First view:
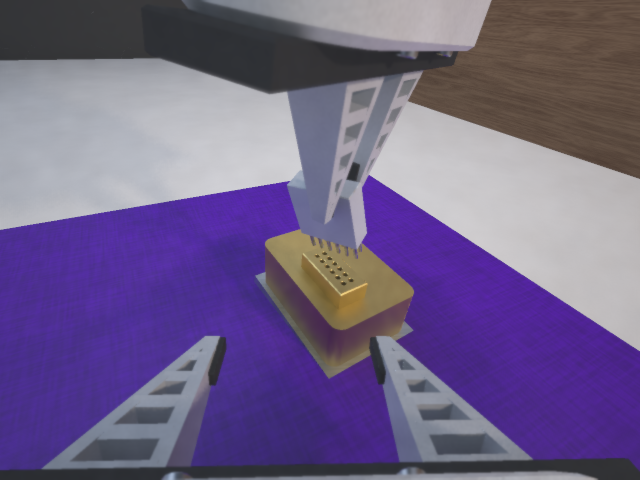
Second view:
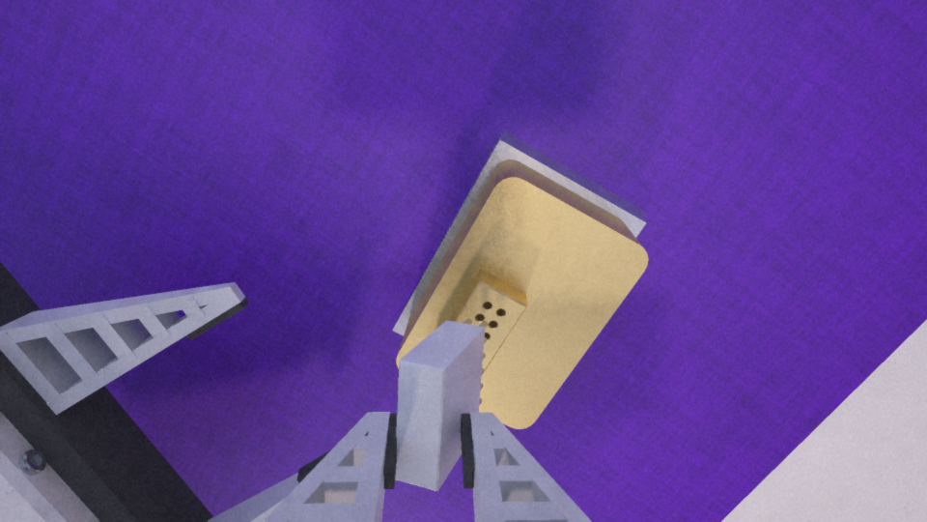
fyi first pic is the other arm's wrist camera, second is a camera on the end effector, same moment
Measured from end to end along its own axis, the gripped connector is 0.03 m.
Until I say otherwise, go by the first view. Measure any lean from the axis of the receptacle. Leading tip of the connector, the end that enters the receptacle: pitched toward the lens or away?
Away
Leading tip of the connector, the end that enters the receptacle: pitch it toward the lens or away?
Toward the lens
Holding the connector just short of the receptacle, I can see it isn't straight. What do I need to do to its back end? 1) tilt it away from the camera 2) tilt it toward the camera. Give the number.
1
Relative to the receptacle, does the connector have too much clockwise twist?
No.
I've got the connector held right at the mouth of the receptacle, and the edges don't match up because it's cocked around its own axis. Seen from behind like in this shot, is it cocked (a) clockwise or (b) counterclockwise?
b
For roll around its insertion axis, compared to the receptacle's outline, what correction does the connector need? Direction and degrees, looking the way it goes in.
Clockwise 27°
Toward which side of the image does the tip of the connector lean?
Right
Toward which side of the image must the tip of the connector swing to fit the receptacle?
Left
